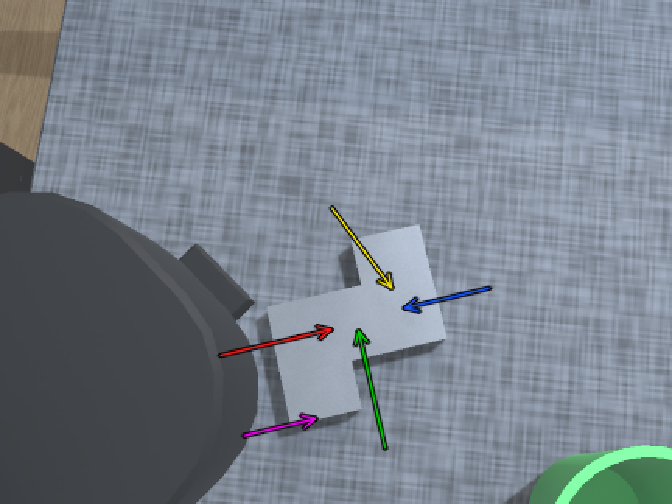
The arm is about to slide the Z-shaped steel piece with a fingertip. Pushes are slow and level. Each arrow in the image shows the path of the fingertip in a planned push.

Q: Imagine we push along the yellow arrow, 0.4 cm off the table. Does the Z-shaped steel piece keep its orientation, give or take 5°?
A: No
